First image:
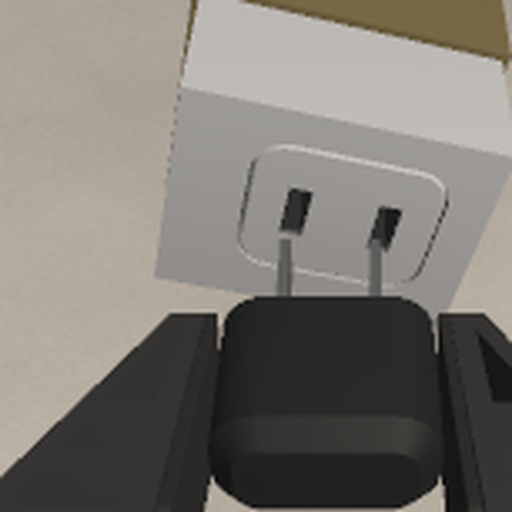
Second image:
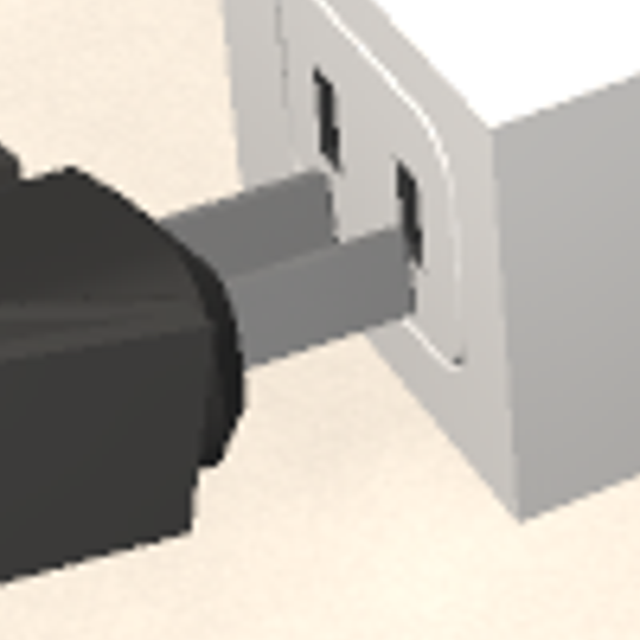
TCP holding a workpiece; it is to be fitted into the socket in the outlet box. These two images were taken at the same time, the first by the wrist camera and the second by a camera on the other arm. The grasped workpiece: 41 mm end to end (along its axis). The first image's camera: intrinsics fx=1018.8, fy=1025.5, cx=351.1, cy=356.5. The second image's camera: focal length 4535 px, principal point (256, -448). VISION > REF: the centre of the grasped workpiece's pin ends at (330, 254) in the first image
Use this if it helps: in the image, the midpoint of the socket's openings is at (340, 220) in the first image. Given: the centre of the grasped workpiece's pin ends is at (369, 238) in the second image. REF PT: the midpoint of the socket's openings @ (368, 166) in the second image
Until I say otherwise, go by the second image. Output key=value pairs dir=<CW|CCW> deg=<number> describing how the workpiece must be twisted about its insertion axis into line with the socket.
dir=CW deg=14
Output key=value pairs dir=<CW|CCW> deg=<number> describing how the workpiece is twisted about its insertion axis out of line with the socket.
dir=CCW deg=14
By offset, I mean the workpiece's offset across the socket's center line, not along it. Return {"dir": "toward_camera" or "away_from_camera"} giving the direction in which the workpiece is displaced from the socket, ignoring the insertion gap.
{"dir": "away_from_camera"}
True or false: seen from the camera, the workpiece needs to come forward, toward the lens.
True
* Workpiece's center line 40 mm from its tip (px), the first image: (325, 476)
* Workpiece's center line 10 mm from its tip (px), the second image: (242, 279)
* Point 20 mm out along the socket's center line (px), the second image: (109, 261)
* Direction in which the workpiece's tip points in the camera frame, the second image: [0.90, -0.23, 0.37]
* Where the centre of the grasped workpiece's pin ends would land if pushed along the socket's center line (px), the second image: (374, 237)
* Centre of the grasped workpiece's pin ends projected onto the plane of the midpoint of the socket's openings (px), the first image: (330, 252)
